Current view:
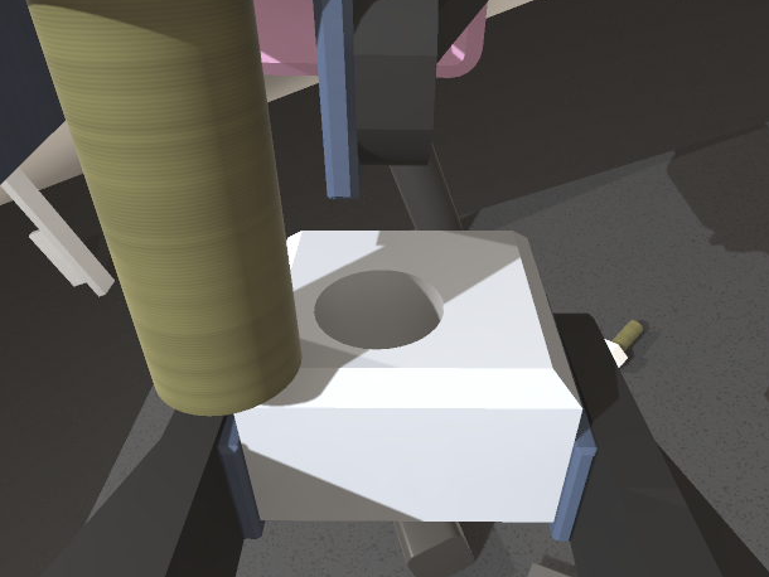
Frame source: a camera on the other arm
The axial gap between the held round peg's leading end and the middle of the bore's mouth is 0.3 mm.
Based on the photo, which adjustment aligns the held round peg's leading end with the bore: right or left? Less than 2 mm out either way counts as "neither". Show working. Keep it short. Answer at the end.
Tip at (231, 368), bore at (379, 306)
Gap along the axis ≈ 0.3 mm
Pushed straight in, it lands at (231, 371)
Its miss has a component of 153.8 px left
Scale that way ≈ 13.15 px/mm
Offset = 153.8 / 13.15 = 11.7 mm
=> right
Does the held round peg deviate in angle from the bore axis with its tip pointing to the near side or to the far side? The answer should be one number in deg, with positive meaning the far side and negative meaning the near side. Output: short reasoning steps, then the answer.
If it were straight, the held round peg would be seen about 49° from end-on
It's seen about 51° from end-on
Its rear end leans 51 - 49 = 2° to the far side, so its tip points to the near side
=> -2
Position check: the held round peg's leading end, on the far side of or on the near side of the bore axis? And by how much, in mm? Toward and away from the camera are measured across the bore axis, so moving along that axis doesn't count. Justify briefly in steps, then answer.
Tip at (231, 368), bore at (379, 306)
Gap along the axis ≈ 0.3 mm
Pushed straight in, it lands at (231, 371)
Its miss has a component of 44.8 px to the near side
Scale that way ≈ 8.32 px/mm
Offset = 44.8 / 8.32 = 5.4 mm
=> near side, 5.4 mm
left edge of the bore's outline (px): (314, 314)
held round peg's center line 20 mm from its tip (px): (164, 79)
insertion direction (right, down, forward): [0.00, 0.81, 0.58]
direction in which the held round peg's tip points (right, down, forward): [0.01, 0.83, 0.55]
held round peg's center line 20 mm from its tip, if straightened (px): (162, 83)
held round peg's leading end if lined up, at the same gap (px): (379, 303)
